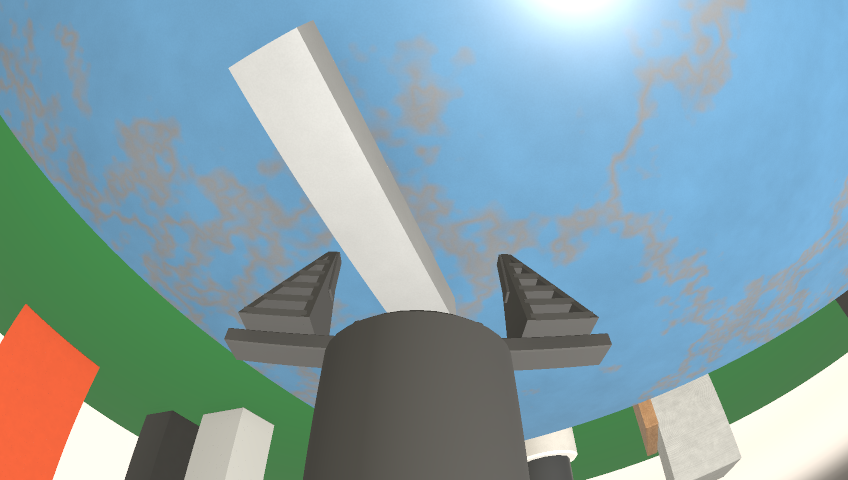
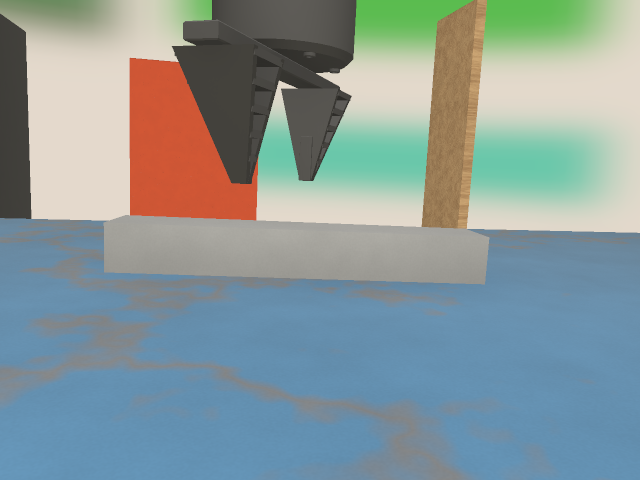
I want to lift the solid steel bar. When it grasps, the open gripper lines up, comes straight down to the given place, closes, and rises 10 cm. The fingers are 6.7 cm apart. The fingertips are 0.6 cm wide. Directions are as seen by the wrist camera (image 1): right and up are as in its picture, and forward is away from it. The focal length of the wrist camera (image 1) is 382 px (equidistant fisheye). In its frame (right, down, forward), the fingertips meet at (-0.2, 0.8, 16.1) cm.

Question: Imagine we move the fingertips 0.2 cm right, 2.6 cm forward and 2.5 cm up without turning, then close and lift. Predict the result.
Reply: A finger hits the solid steel bar on the way in.
